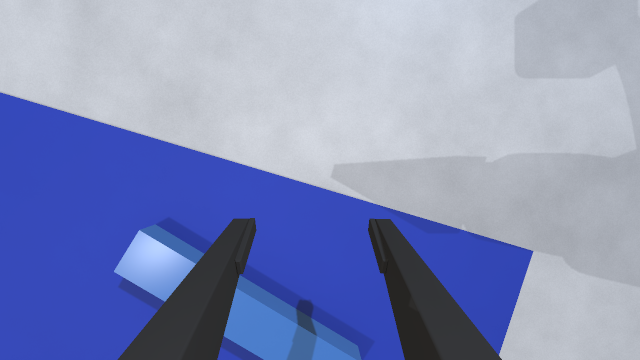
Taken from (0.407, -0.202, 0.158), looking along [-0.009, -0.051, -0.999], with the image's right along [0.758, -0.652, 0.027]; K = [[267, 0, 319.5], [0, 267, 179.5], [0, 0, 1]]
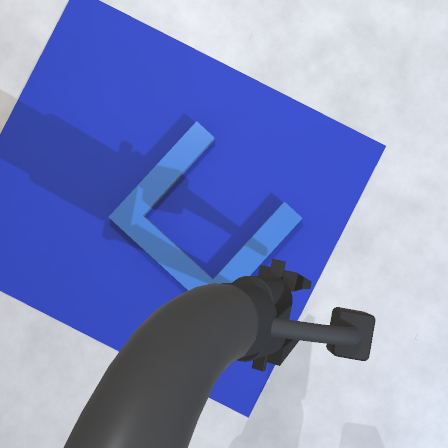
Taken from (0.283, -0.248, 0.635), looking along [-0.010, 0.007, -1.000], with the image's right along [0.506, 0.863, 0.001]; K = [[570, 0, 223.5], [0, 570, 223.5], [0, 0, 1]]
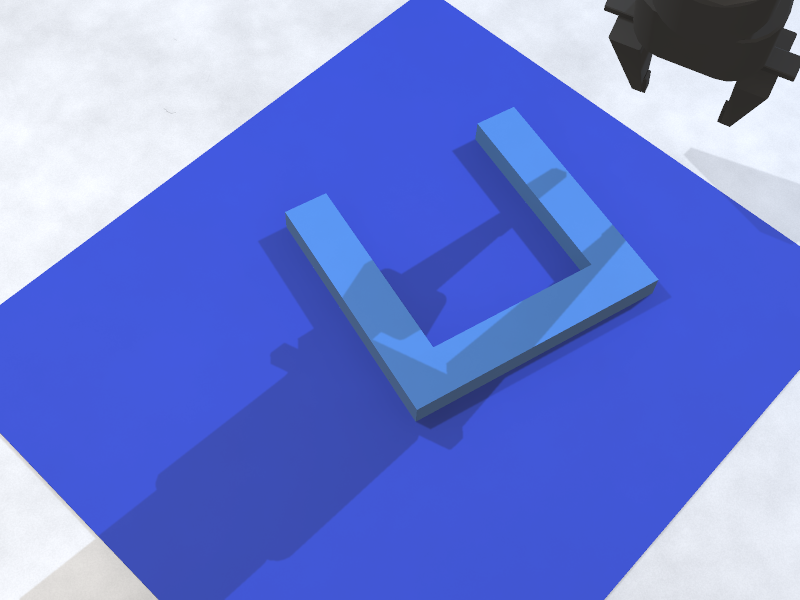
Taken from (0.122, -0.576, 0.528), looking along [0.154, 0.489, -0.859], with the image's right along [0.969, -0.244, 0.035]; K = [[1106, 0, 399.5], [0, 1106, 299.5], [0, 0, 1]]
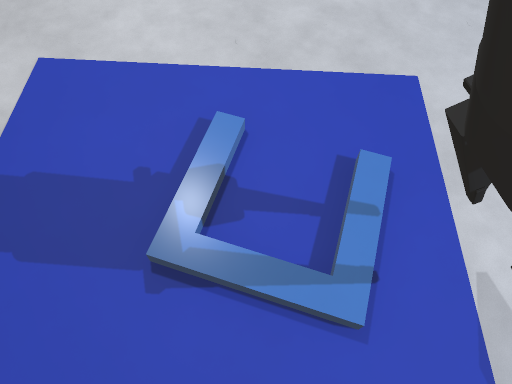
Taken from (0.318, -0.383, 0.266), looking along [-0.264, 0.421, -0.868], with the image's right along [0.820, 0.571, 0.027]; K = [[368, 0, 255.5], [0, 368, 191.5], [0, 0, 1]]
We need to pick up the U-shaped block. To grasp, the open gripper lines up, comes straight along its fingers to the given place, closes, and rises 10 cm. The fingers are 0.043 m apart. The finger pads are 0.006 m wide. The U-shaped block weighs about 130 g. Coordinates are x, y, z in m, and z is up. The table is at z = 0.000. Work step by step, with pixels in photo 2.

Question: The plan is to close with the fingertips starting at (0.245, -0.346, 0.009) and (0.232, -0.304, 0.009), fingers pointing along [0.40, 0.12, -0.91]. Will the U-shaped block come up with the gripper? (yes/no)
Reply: Open fingertips: (129, 245) and (155, 216)
Their height above the table: 0.009 m
Way in: clear.
The fingers overlap it by 0.007 m from their tips.
Width at the pads: 0.026 m
Once gripped, the pads press on it head-on.
Weight: about 130 g
Center of mass: (196, 228)
The pads can hold that.
Answer: yes
